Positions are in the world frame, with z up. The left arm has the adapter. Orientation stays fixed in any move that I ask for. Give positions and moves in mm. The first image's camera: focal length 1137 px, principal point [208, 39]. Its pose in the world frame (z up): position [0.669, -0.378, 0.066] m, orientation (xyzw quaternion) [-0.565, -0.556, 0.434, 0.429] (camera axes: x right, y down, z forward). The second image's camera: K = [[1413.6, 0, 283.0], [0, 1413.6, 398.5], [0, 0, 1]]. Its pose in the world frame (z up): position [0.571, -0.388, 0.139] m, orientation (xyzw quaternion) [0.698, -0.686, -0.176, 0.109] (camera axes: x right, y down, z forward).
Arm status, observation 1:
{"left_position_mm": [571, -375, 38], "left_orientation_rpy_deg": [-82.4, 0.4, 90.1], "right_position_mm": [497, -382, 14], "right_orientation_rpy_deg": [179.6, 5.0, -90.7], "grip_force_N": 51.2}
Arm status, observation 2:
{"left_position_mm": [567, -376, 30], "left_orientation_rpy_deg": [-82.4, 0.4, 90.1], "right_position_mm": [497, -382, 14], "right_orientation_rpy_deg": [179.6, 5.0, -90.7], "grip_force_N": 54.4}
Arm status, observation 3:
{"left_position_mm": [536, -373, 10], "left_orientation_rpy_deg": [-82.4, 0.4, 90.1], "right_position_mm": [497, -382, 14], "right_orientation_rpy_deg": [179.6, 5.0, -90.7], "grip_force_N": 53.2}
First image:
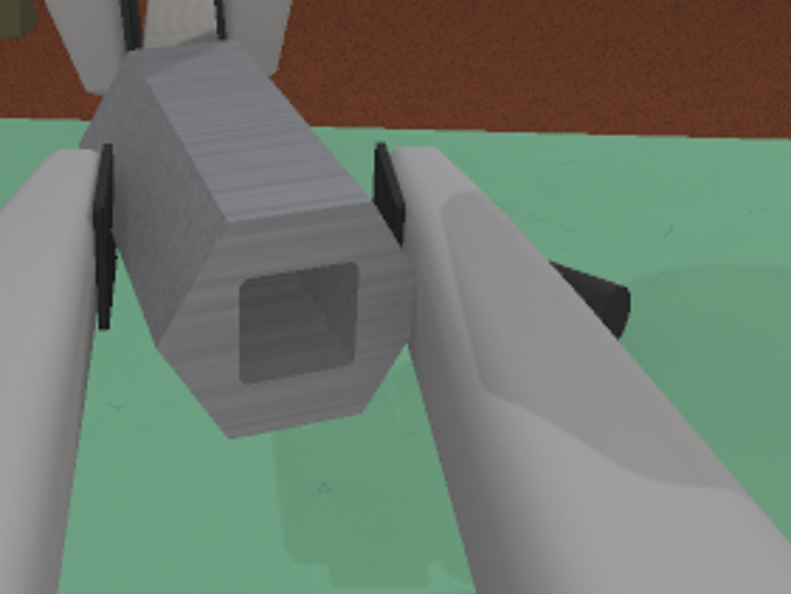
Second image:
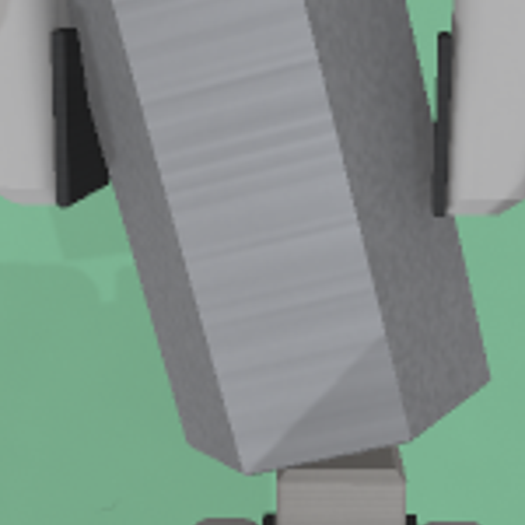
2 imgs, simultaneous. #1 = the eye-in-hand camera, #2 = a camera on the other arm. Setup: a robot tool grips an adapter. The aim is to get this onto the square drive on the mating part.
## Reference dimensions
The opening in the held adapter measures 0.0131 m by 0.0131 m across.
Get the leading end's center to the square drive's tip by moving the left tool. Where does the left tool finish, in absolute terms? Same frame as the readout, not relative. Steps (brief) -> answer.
Now at [536, -373, 10]
Move by [-4, 0, -1]
x: 536 - 4 = 532
y: -373 + 0 = -373
z: 10 - 1 = 9
=> [532, -373, 9]
